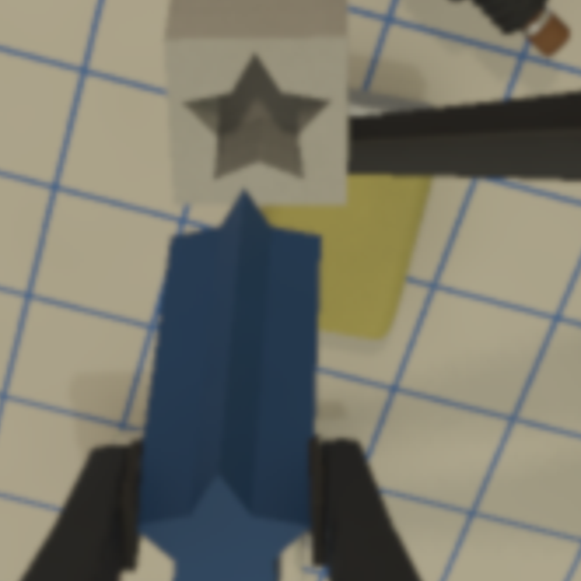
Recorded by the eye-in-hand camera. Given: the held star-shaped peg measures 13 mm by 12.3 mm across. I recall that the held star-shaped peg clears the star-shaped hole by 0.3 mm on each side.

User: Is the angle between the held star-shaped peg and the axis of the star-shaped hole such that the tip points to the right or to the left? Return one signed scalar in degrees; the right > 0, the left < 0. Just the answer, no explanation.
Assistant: 0

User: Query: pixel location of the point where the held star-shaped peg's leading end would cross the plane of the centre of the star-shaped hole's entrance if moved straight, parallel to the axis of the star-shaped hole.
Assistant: (257, 125)

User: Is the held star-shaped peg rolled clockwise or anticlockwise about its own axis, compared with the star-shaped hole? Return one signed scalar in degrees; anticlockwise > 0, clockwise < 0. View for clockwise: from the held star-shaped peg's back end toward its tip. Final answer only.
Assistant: 0

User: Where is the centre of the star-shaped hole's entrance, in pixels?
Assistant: (257, 123)

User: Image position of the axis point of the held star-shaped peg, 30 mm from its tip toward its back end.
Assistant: (228, 467)

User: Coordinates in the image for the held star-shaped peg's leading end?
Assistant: (246, 256)

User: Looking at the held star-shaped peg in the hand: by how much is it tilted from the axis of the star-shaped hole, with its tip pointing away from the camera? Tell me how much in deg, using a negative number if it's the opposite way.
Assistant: 0
